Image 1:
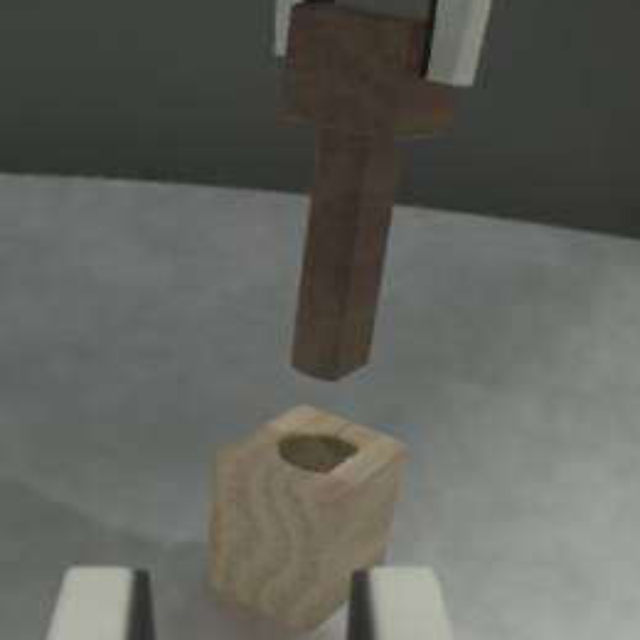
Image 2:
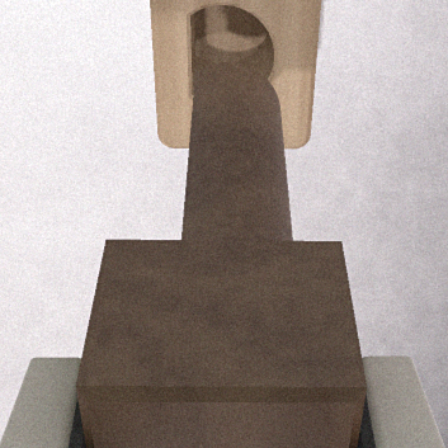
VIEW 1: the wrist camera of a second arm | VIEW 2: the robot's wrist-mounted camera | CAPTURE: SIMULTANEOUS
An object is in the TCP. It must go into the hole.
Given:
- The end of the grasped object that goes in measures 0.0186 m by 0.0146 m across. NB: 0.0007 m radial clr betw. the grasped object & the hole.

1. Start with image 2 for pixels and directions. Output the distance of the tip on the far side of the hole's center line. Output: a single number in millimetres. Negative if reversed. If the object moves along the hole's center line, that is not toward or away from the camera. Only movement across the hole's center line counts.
0.8
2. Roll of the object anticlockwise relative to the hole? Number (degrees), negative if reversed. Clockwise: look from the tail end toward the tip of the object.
0
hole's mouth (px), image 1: (321, 451)
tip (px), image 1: (331, 365)
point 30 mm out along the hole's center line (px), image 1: (338, 329)
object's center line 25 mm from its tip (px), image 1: (346, 258)
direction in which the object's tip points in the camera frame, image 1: [-0.11, 0.86, 0.50]
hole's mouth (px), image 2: (222, 58)
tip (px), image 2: (227, 113)
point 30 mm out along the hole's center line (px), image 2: (222, 135)
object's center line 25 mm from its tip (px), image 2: (225, 192)
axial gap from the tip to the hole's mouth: 20.9 mm
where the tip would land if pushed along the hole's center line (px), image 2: (226, 62)
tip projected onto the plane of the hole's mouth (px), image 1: (319, 448)
